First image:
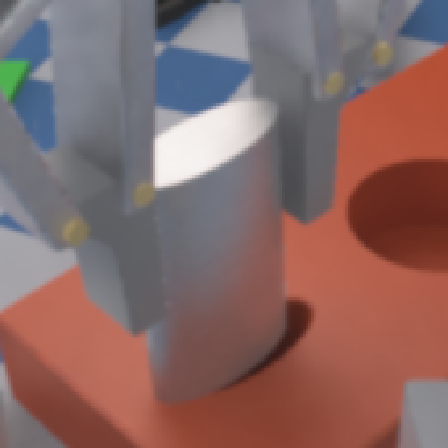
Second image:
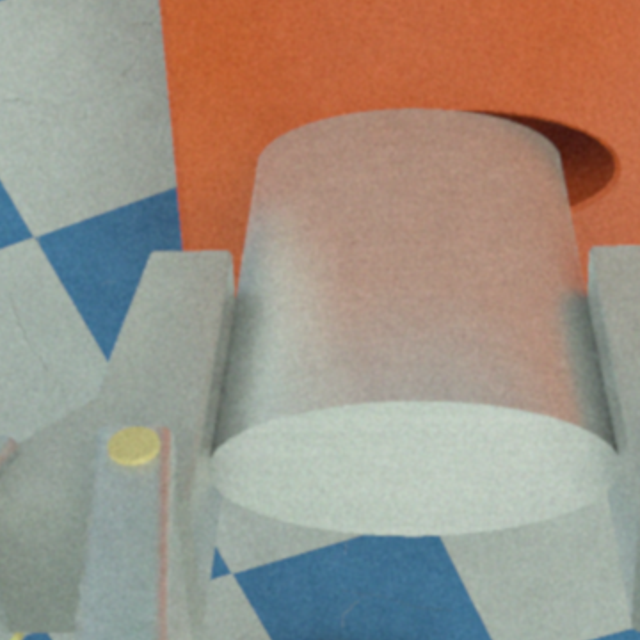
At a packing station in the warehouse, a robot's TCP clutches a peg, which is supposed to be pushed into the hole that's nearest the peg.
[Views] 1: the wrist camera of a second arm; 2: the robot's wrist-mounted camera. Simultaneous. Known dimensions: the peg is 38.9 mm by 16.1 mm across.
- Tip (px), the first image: (221,355)
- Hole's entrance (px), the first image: (247,343)
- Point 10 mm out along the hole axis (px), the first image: (245,312)
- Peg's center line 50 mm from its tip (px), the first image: (205,181)
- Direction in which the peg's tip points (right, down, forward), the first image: [0.10, 0.74, 0.67]
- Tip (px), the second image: (408,164)
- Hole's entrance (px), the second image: (462,172)
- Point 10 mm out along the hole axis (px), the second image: (465,211)
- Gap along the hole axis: 0.2 mm
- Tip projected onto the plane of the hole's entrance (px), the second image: (408,163)
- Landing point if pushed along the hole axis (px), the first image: (221,356)
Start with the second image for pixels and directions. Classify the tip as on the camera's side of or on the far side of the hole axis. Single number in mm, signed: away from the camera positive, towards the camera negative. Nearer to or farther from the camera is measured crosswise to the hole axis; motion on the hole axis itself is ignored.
-1.6
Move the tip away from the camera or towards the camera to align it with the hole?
Away
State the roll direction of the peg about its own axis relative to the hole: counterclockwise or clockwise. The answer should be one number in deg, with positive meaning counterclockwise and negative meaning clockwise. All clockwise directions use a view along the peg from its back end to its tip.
0
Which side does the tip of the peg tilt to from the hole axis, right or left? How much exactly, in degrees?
0°
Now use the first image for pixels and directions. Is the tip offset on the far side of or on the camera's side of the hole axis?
Camera's side
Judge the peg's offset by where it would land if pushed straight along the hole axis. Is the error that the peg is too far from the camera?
No
